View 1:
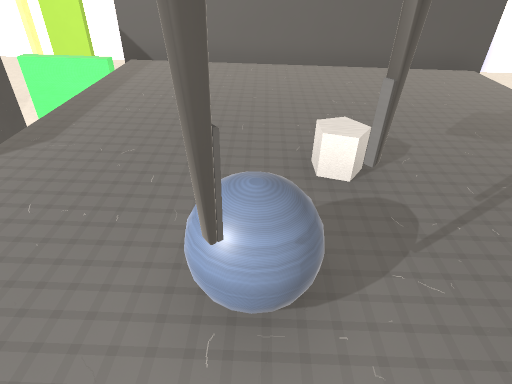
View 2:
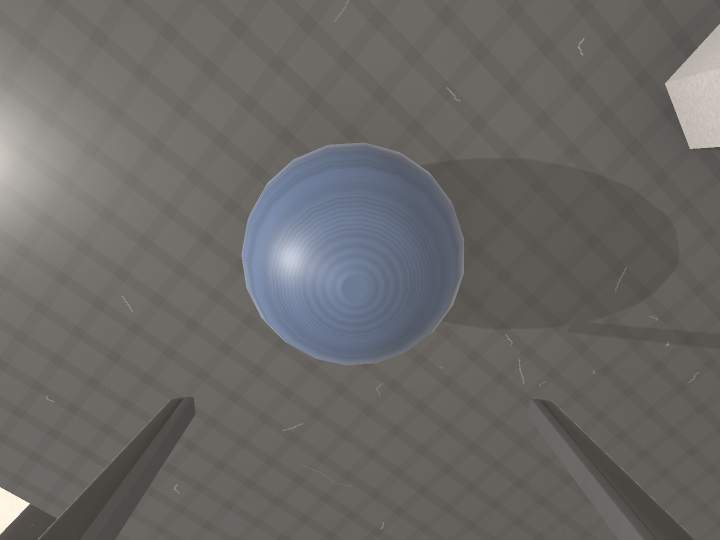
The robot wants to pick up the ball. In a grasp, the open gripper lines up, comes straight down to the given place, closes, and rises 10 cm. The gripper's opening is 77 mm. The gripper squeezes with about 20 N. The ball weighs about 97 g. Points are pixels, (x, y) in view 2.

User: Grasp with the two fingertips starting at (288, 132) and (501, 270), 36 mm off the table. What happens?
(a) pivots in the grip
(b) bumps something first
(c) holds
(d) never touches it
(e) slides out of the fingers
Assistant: e

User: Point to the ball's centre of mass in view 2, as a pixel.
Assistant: (353, 255)
